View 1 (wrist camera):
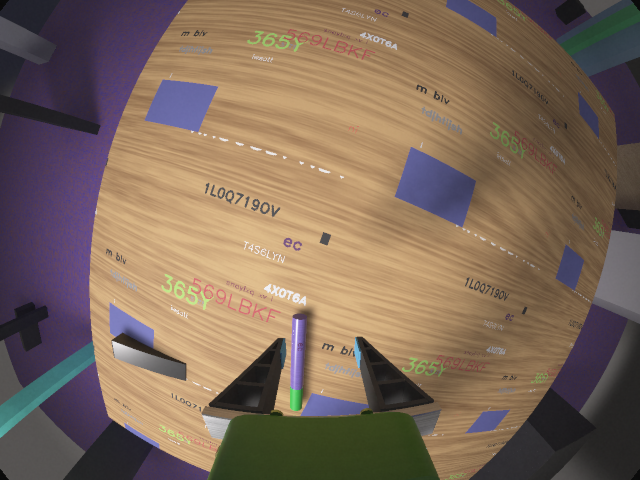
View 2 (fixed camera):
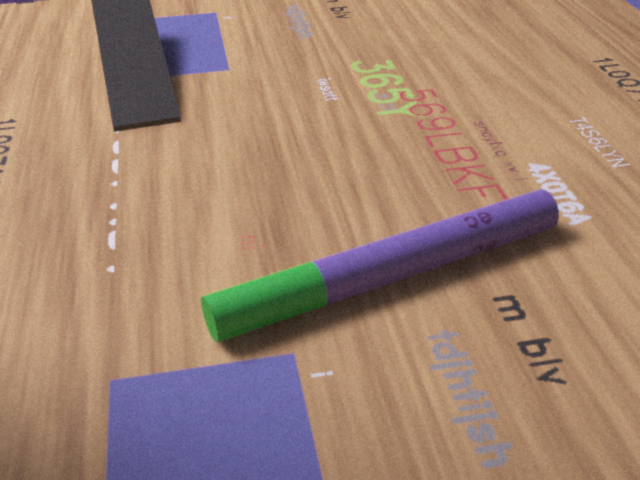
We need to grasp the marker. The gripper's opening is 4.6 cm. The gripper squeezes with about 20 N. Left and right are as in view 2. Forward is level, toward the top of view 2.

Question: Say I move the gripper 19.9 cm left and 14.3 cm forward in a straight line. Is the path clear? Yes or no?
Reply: Yes
